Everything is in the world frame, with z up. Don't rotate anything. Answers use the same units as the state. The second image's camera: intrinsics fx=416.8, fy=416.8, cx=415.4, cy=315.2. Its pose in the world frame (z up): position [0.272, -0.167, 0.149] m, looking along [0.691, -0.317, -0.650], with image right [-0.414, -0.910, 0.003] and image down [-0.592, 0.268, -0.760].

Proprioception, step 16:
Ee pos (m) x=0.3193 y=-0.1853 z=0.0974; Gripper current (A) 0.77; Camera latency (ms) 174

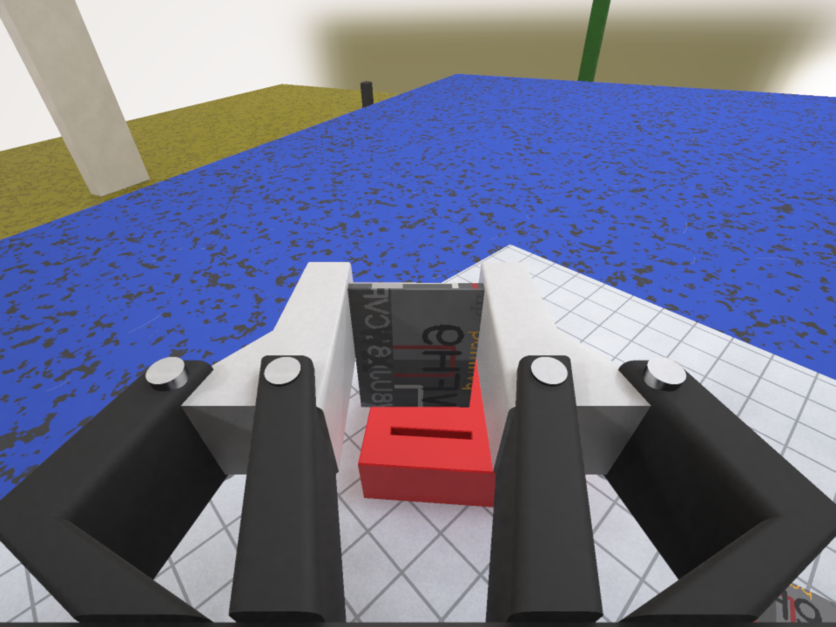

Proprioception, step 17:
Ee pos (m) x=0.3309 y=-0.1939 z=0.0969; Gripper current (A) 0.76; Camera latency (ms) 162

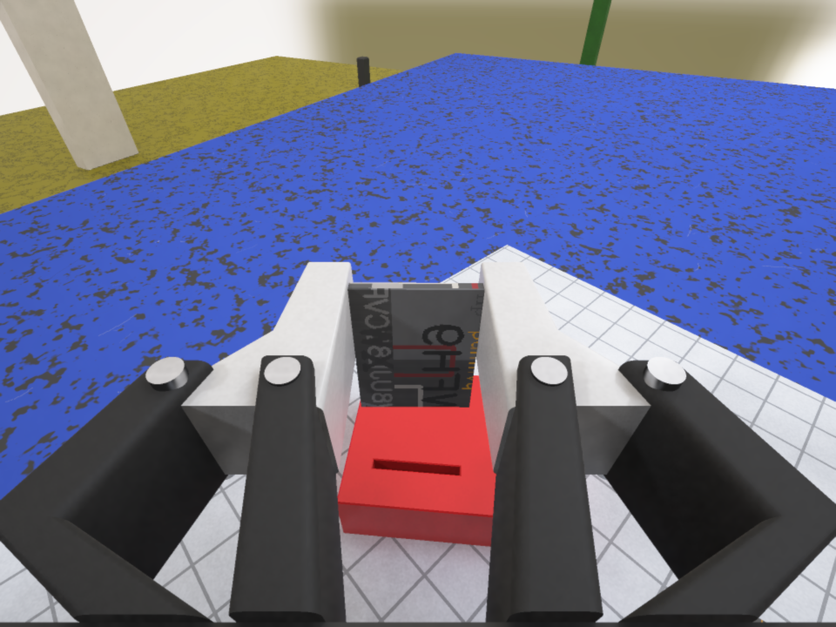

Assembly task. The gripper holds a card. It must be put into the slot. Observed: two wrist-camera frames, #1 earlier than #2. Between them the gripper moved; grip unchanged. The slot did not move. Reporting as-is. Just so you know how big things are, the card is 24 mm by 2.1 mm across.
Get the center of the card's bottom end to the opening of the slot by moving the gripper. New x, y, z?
x=0.3334 y=-0.1954 z=0.0648
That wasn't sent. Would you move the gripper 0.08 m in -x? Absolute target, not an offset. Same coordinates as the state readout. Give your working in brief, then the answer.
Now at x=0.3309 y=-0.1939 z=0.0969
Move by x=-0.0800 y=0.0000 z=0.0000
x: 0.3309 - 0.0800 = 0.2509
y: -0.1939 + 0.0000 = -0.1939
z: 0.0969 + 0.0000 = 0.0969
So: x=0.2509 y=-0.1939 z=0.0969
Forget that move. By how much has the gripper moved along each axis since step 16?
x=0.0116 y=-0.0086 z=-0.0005
